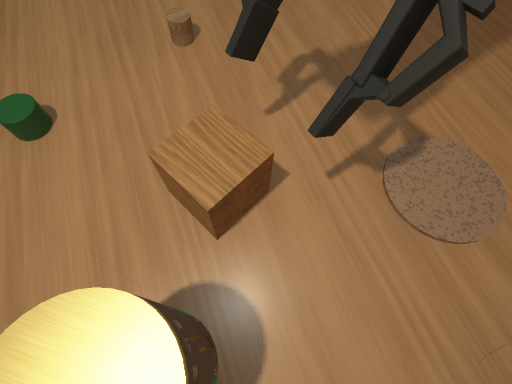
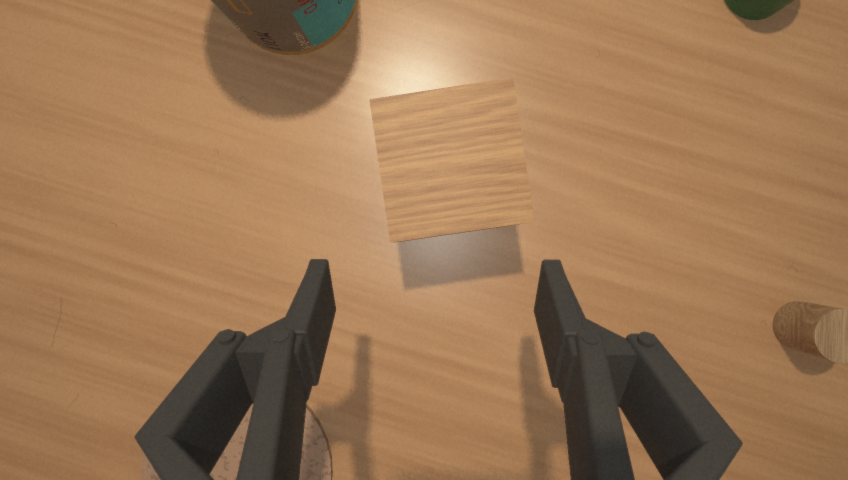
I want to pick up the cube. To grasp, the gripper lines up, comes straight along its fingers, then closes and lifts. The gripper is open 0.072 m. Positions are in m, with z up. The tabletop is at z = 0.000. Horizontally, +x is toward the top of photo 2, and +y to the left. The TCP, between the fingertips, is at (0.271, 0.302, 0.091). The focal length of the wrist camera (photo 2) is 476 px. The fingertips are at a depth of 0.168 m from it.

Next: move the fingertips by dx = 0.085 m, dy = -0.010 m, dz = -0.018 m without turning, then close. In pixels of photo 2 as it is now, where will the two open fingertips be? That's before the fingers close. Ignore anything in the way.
(367, 63) and (552, 62)

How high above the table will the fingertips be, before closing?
0.073 m

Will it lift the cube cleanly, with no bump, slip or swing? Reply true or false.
false

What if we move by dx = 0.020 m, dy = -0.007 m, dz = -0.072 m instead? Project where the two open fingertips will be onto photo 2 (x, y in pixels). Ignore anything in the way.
(377, 231) and (521, 231)

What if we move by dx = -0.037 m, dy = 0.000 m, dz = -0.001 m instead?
(333, 390) and (536, 391)

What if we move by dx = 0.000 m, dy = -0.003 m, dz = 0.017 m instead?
(330, 290) and (558, 291)

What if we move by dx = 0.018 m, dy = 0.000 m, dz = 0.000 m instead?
(333, 233) and (538, 234)
